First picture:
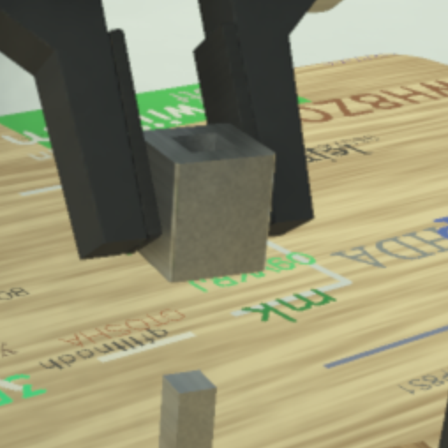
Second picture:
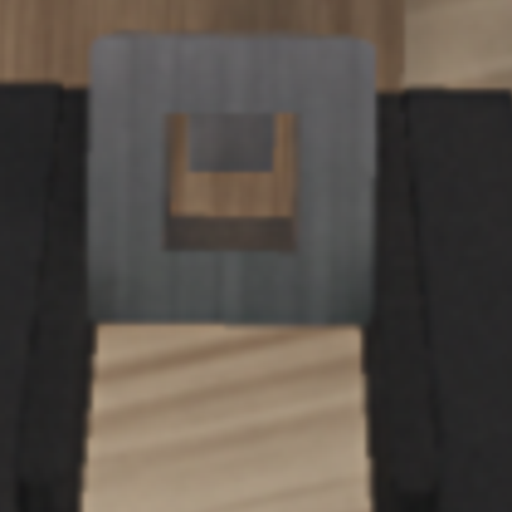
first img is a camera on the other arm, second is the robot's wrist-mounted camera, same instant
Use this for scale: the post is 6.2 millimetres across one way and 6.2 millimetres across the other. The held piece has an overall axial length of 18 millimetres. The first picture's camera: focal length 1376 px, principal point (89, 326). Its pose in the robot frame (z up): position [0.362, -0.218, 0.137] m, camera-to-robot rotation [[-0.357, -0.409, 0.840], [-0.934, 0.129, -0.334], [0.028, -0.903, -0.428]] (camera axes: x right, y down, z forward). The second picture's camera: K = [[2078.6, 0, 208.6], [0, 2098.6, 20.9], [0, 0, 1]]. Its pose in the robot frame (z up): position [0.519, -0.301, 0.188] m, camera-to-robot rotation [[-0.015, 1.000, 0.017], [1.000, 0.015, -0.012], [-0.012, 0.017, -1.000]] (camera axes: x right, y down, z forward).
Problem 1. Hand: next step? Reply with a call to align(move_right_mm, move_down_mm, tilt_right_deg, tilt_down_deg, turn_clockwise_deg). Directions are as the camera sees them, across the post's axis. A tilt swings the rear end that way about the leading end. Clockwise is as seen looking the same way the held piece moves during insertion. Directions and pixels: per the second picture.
align(-0.1, -0.3, 0, 0, 0)
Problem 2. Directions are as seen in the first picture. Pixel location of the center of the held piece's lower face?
(196, 258)
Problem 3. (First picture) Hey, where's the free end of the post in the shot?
(189, 381)
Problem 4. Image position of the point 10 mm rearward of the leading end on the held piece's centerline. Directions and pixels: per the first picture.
(200, 193)
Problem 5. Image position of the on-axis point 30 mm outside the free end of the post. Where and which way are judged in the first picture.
(202, 195)
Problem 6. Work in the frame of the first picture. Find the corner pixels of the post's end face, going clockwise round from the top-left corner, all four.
(162, 375), (199, 369), (216, 387), (179, 393)
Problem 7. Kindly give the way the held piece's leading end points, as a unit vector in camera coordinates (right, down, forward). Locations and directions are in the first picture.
[-0.03, 0.90, 0.43]
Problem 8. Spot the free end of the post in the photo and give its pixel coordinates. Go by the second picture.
(230, 128)
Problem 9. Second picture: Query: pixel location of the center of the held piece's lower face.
(231, 156)
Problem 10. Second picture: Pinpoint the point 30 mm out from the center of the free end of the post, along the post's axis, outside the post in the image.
(230, 164)
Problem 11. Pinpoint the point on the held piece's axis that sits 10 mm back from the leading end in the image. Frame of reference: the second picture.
(231, 170)
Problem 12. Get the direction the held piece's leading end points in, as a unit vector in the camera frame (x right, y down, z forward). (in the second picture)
[0.01, -0.01, 1.00]
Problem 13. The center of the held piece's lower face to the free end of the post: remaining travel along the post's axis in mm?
20.1 mm
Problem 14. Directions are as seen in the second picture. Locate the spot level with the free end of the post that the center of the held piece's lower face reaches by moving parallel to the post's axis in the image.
(232, 133)
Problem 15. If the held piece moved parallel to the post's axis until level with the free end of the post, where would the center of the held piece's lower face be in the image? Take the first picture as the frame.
(188, 380)
